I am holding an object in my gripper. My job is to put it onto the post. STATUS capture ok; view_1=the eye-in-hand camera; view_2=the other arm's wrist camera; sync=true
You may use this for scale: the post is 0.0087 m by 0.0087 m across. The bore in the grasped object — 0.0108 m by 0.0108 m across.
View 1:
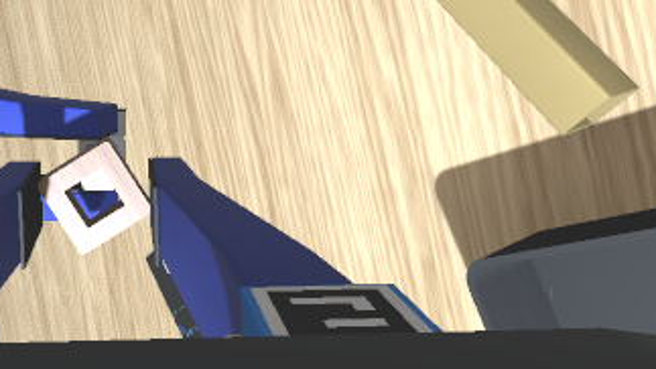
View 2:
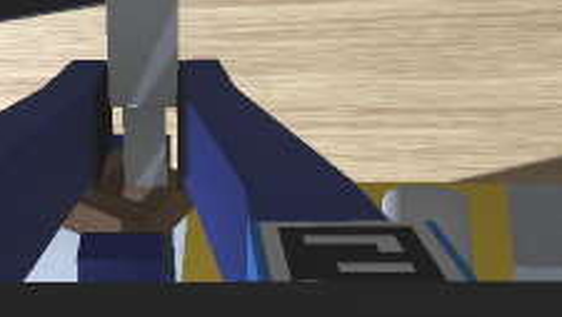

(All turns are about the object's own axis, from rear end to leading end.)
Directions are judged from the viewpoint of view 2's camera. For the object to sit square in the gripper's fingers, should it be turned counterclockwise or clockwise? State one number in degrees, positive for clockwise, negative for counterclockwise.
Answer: -30.7
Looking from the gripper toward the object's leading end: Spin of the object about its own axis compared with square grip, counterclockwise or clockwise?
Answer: Counterclockwise
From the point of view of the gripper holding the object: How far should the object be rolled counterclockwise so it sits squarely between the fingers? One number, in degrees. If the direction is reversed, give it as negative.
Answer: -30.7
